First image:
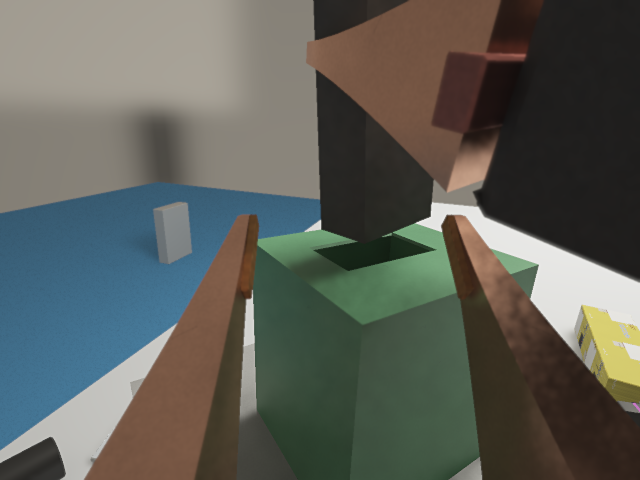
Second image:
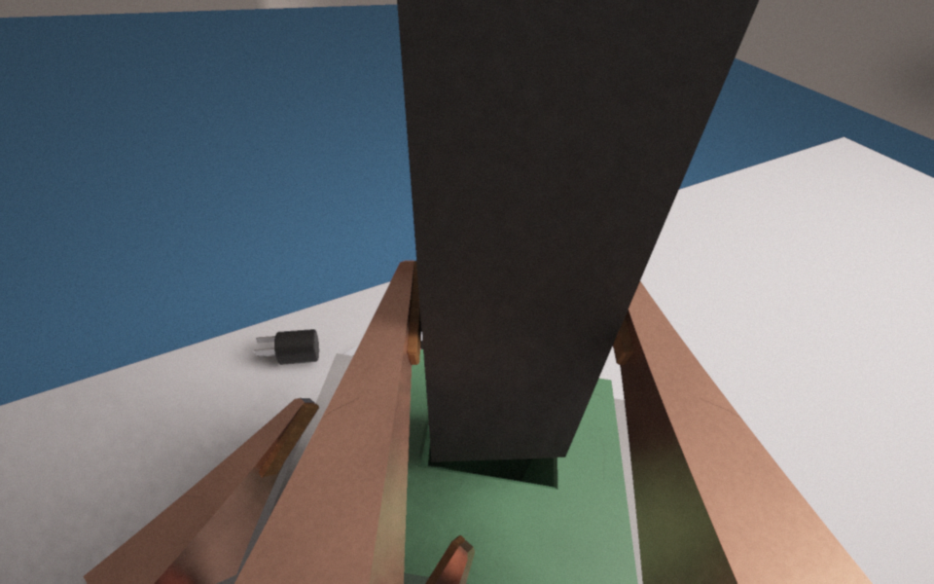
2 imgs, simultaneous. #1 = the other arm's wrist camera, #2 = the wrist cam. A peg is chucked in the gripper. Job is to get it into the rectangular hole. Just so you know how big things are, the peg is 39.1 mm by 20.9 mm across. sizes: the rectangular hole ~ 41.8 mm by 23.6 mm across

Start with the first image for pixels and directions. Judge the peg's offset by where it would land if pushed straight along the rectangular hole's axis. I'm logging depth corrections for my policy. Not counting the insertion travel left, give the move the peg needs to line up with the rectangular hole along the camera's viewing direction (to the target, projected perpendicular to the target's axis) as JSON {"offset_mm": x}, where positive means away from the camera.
{"offset_mm": 0.7}
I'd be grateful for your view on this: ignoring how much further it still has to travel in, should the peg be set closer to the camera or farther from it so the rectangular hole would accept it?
farther
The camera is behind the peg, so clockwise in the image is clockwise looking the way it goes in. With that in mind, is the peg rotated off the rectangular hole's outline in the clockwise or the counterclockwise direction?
It's rotated off in the counterclockwise direction.
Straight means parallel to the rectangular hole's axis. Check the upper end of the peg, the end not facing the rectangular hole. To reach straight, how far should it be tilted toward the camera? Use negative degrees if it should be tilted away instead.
-3°
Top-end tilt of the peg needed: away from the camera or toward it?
The top end needs tilting 3° away from the camera.
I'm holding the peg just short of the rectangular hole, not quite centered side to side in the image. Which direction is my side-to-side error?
Rightward.
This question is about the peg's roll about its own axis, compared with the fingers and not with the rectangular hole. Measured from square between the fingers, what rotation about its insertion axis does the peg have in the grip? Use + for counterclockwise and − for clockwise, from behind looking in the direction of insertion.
3°
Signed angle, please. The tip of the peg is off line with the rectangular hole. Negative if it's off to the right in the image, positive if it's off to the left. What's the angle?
-3°
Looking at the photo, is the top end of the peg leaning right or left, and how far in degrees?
Left, 3°
